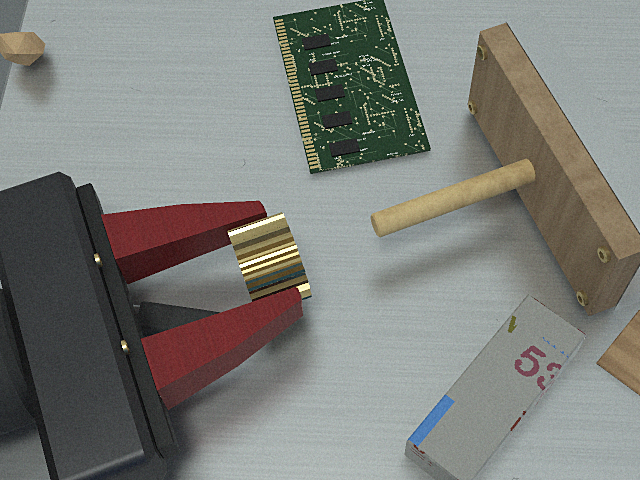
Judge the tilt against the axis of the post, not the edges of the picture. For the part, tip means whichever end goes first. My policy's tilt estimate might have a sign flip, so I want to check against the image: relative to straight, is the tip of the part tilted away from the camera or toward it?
The tip is tilted toward the camera.
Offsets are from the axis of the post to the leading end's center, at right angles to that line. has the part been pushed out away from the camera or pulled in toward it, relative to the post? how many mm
pulled in toward the camera, 3 mm
